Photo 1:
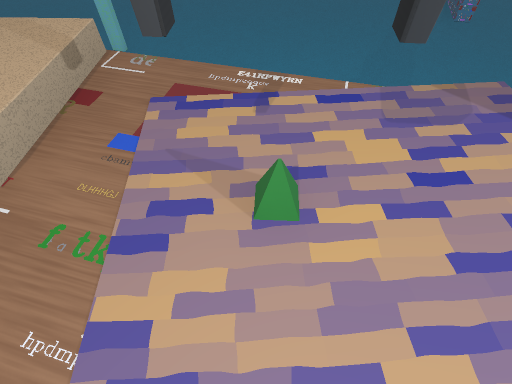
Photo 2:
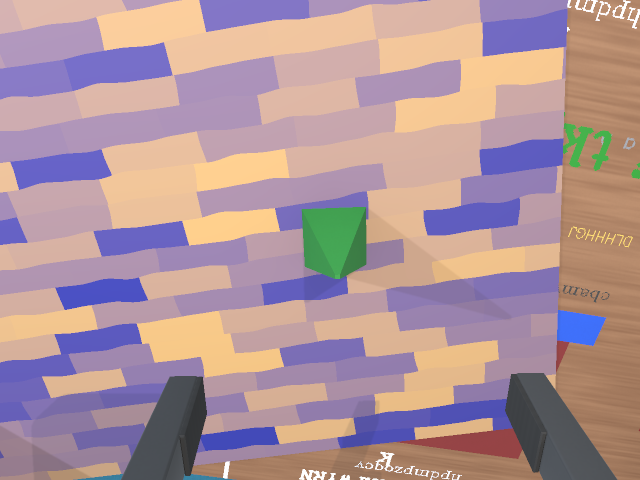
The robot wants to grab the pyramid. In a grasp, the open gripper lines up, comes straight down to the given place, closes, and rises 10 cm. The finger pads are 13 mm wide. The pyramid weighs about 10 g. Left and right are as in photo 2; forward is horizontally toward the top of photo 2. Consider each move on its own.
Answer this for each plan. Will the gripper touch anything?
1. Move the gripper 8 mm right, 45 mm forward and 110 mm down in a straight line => Yes
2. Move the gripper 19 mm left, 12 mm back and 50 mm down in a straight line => No
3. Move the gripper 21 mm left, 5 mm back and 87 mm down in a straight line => No
